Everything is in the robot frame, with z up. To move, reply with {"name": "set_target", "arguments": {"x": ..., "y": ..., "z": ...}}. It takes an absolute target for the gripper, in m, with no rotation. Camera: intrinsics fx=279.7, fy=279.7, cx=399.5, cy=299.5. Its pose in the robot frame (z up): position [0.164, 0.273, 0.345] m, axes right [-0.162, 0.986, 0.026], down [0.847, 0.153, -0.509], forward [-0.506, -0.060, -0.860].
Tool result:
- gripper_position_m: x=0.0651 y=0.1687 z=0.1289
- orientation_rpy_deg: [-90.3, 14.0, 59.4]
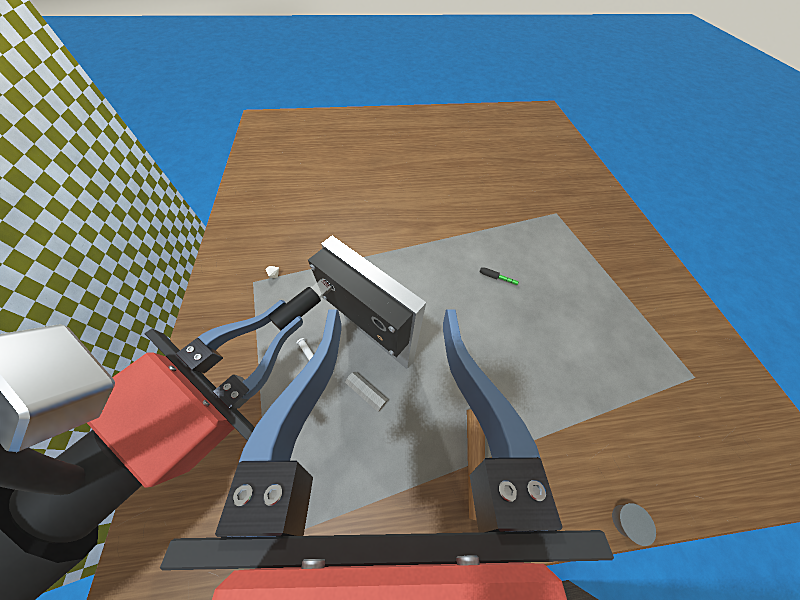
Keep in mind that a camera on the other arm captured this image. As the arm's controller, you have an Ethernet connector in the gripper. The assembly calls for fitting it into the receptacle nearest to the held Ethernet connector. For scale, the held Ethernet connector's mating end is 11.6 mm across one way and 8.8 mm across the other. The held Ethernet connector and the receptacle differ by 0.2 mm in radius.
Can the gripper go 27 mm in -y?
{"name": "set_target", "arguments": {"x": 0.0651, "y": 0.1417, "z": 0.1289}}
